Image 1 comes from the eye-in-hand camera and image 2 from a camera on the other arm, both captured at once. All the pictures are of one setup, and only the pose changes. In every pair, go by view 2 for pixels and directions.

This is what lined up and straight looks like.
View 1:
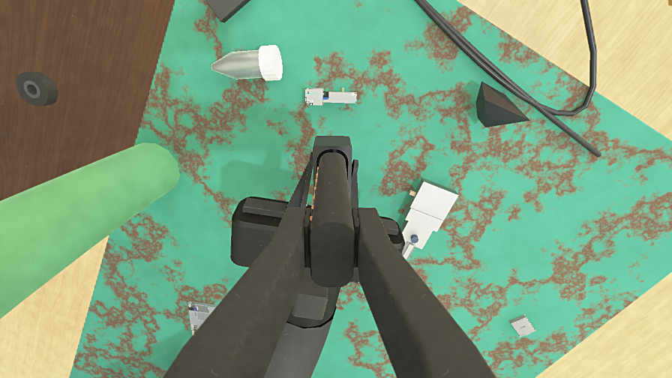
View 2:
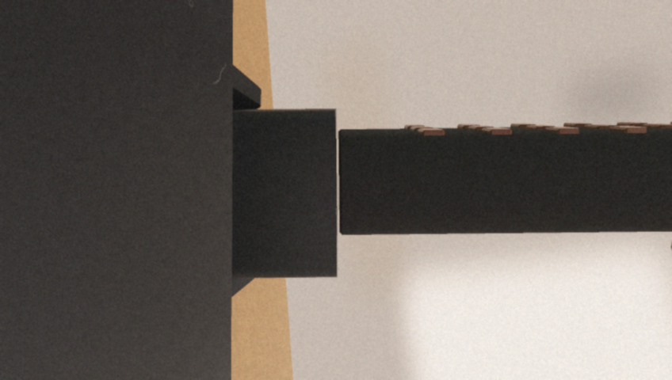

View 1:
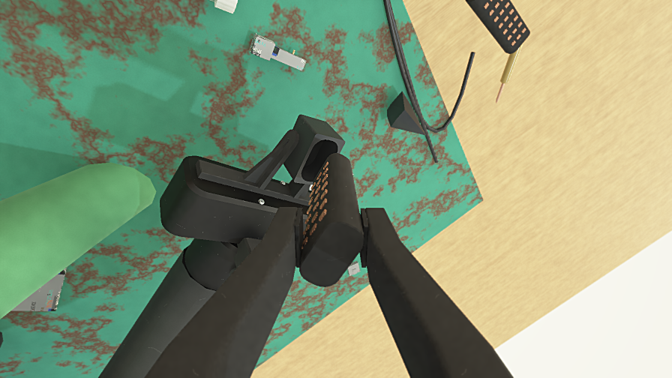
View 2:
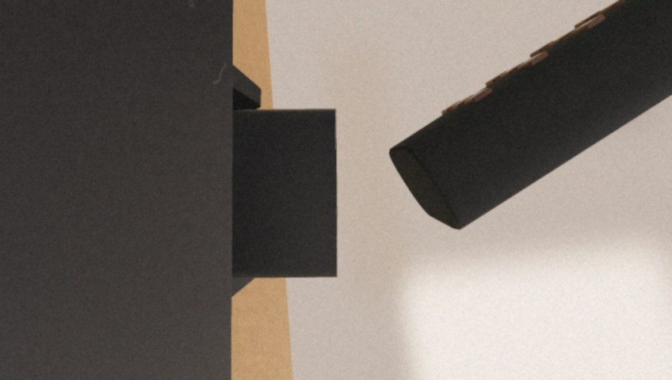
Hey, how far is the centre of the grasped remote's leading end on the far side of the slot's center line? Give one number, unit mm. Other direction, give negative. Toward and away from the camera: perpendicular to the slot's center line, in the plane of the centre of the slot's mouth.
0

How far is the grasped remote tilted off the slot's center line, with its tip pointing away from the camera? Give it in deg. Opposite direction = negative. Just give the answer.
0

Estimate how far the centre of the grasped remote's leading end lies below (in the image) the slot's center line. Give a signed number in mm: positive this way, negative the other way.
2

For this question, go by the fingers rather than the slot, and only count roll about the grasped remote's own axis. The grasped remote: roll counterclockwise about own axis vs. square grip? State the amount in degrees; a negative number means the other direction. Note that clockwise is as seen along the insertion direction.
-31
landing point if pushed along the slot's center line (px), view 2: [336, 187]
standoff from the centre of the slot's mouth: 17 mm

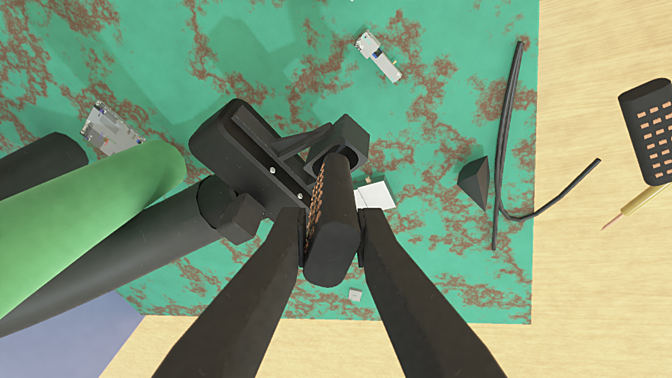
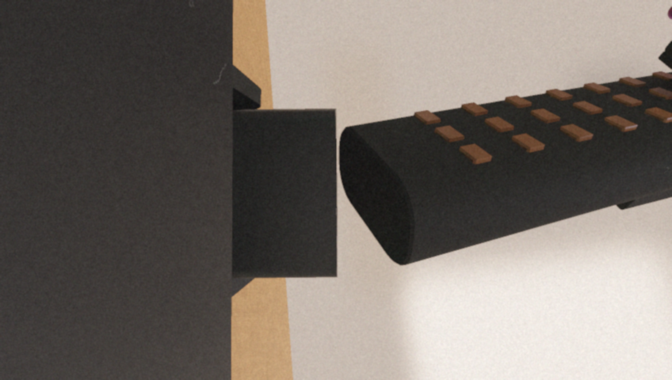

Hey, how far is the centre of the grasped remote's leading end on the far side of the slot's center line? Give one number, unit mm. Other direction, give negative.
-4

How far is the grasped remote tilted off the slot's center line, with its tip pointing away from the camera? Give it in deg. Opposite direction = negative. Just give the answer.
-18

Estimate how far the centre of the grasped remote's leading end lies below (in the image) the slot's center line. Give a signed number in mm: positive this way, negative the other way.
3

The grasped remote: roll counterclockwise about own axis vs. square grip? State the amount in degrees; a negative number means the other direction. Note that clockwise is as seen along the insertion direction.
-20
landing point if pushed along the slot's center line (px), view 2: [336, 192]
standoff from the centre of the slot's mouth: 6 mm
